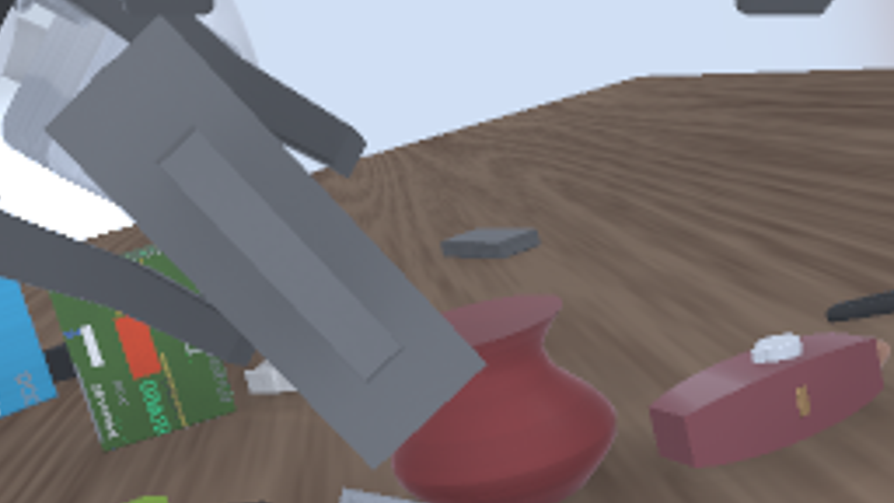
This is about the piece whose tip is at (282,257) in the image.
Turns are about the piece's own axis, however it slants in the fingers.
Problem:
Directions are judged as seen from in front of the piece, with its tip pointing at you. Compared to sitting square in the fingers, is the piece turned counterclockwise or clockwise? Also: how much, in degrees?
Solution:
17.8° clockwise

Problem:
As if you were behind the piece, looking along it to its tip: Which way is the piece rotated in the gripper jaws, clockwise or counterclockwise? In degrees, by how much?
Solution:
17.8° counterclockwise

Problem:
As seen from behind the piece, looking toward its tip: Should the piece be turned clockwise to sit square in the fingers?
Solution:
Yes

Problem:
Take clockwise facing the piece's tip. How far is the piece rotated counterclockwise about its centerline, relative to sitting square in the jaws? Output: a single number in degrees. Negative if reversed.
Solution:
-17.8
